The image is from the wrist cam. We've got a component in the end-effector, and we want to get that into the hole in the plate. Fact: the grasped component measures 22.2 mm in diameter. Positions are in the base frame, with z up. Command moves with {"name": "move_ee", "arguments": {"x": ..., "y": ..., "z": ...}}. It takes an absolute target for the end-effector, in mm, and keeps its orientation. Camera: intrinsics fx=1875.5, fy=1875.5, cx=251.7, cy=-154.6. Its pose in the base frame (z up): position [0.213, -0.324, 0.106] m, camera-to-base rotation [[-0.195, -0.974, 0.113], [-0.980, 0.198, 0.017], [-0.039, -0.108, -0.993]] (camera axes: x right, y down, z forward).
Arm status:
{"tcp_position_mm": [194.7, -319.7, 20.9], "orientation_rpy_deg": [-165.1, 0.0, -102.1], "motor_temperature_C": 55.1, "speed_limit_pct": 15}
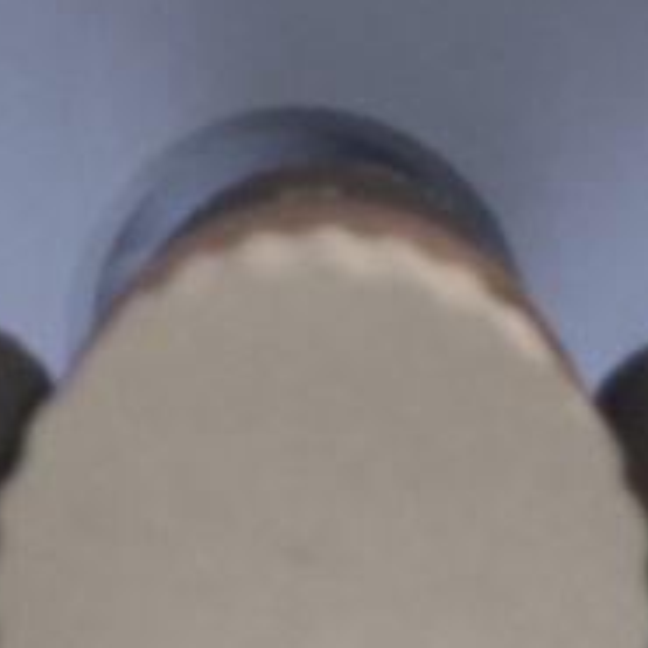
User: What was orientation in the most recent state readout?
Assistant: [-165.1, 0.0, -102.1]
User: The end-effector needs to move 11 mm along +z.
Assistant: {"name": "move_ee", "arguments": {"x": 194.7, "y": -319.7, "z": 31.9}}
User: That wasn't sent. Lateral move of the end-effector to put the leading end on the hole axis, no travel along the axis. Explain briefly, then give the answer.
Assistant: Now at [194.7, -319.7, 20.9]
Move by [-0.5, 1.9, 0.0]
x: 194.7 - 0.5 = 194.2
y: -319.7 + 1.9 = -317.8
z: 20.9 + 0.0 = 20.9
Answer: {"name": "move_ee", "arguments": {"x": 194.2, "y": -317.8, "z": 20.9}}
